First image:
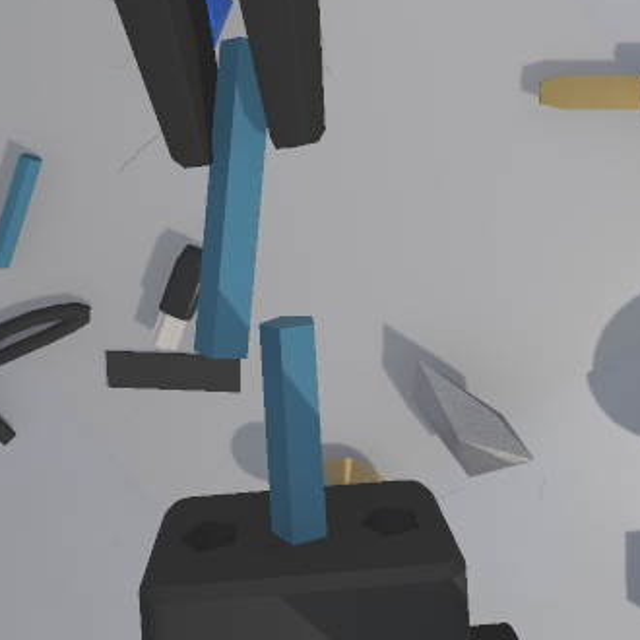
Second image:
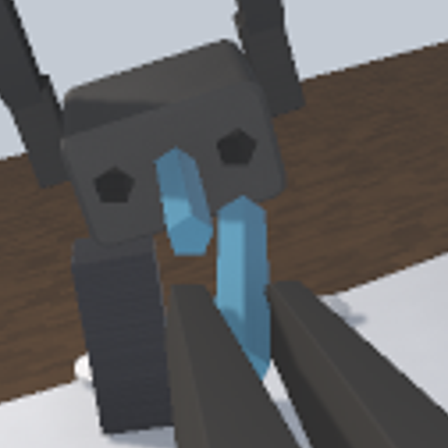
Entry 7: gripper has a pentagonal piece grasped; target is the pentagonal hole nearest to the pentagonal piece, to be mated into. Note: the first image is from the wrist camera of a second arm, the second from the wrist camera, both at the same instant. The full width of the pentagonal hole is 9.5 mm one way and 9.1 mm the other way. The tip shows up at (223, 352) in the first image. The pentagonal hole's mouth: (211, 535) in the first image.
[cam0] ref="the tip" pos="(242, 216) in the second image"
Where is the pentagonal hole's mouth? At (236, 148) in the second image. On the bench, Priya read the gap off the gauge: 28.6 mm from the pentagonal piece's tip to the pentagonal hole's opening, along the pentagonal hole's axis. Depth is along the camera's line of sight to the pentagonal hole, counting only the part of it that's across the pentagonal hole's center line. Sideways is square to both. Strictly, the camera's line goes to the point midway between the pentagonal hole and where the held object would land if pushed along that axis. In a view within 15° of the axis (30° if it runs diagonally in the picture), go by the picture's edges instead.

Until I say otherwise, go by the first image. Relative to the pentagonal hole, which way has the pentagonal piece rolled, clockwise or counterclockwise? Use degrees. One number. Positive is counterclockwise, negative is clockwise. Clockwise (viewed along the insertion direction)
2
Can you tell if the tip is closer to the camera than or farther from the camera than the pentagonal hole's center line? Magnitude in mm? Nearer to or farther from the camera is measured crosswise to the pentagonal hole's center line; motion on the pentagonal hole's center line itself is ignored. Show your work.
The first image: tip at (223, 352), pentagonal hole at (211, 535)
The second image: tip at (242, 216), pentagonal hole at (236, 148)
Let g be the gap along the axis, d the offset away from the first image's camera, and s the offset to the right in the first image
s ≈ 3.8 mm
In the first image it looks 25.8 mm out along the axis: 0.89 g + 0.46 d - 0.01 s = 25.8
In the second image it looks 12.8 mm out along the axis: 0.41 g + 0.91 d + 0.03 s = 12.8
Solving: g = 28.5 mm, d = 1.1 mm
Answer: farther, 1.1 mm
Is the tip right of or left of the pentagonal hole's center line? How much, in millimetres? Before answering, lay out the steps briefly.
Tip at (223, 352), pentagonal hole at (211, 535)
Gap along the axis ≈ 28.6 mm
Pushed straight in, it lands at (234, 528)
Its miss has a component of 24.0 px right
Scale that way ≈ 6.35 px/mm
Offset = 24.0 / 6.35 = 3.8 mm
Answer: right, 3.8 mm
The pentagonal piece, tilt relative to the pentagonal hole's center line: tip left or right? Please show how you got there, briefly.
Tip at (223, 352)
30 mm back along its center line: (239, 165)
If it were straight, that would be at (211, 165)
The difference has a component of 27.5 px right
At about 6.29 px/mm, that's 27.5 / 6.29 = 4.4 mm
Its tail end leans asin(4.4 / 30) = 8° that way, so its tip points left
Answer: left
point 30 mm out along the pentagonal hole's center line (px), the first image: (199, 347)
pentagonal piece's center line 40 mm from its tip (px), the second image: (241, 335)
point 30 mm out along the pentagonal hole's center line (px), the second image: (258, 208)
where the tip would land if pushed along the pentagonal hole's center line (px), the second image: (222, 159)
